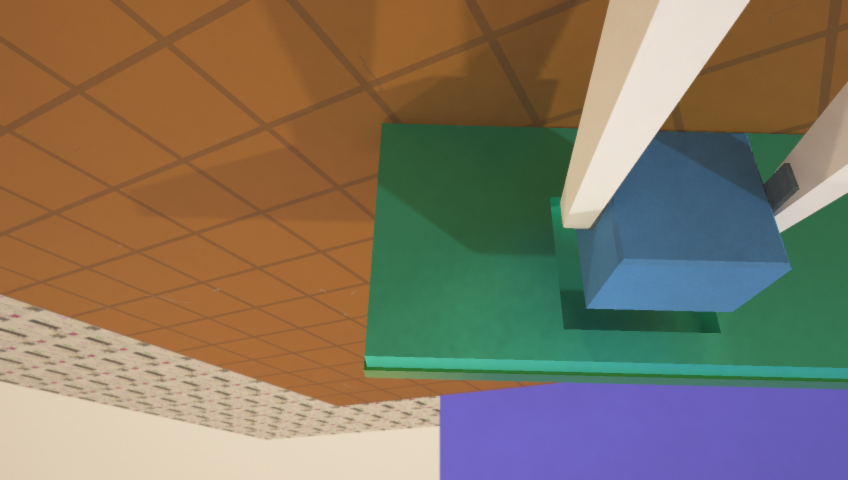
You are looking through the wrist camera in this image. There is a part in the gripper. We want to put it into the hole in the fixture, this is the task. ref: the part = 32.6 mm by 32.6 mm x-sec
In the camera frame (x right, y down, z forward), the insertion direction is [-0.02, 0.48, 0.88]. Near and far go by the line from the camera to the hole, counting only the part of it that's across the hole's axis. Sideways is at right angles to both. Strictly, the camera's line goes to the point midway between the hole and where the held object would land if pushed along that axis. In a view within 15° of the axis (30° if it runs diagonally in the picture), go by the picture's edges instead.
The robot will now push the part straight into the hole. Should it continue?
Yes. It's lined up and straight, so guide it straight in.
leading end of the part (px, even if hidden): [645, 247]
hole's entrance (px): [629, 260]
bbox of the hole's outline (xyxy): [549, 196, 721, 333]
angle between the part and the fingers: 0°
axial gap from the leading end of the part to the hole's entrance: 10.0 mm
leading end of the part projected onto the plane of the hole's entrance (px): [630, 266]
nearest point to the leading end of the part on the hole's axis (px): [644, 242]
